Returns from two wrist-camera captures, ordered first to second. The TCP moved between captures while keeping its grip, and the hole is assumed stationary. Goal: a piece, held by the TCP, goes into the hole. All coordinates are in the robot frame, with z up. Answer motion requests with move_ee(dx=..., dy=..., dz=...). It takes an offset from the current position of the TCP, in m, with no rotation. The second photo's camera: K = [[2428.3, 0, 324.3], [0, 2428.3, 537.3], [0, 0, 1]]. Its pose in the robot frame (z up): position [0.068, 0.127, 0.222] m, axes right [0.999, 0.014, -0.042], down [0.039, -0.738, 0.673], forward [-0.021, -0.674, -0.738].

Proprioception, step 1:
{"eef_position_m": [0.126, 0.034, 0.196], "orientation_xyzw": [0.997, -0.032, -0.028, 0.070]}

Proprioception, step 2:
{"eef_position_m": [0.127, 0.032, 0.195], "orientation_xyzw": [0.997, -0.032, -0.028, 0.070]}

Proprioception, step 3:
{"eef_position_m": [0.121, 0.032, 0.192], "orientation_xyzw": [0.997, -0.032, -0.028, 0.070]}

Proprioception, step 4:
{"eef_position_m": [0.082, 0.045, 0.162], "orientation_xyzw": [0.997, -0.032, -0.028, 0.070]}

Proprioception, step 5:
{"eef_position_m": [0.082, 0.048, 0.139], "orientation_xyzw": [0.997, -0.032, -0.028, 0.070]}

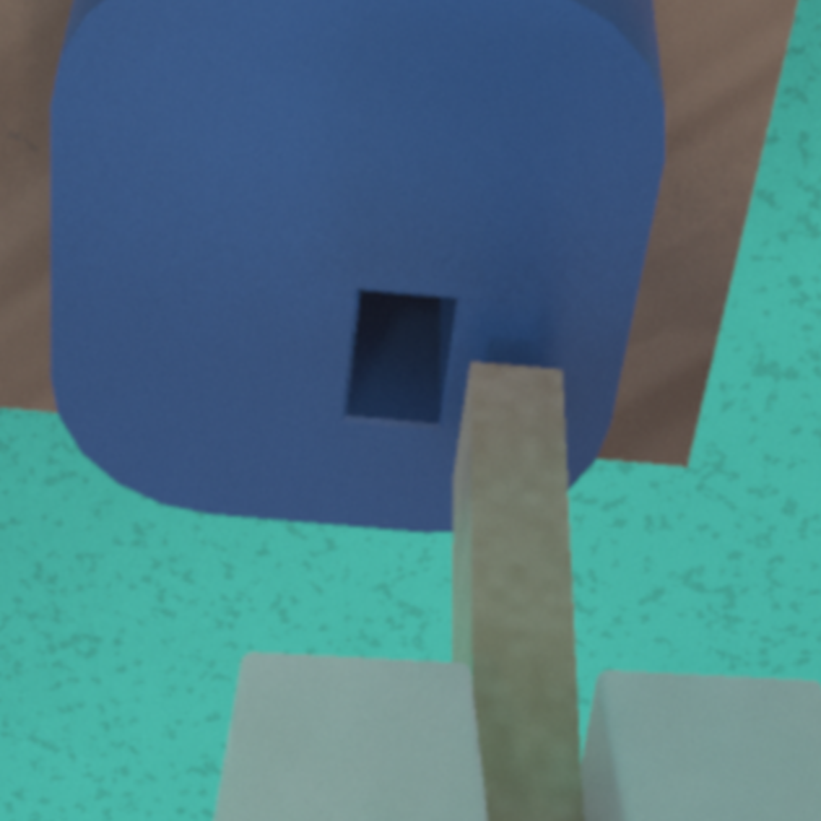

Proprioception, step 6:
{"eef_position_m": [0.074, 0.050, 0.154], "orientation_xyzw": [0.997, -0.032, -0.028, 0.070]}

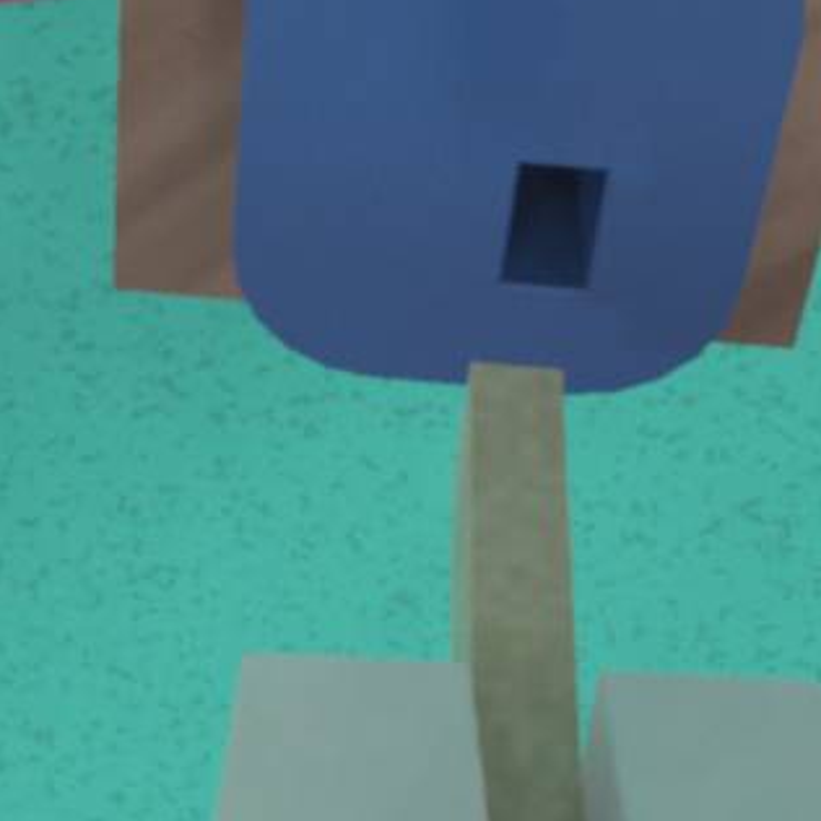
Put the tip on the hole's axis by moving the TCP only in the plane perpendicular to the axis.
move_ee(dx=0.003, dy=0.000, dz=0.000)

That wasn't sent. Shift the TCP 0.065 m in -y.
move_ee(dx=0.000, dy=-0.065, dz=0.000)
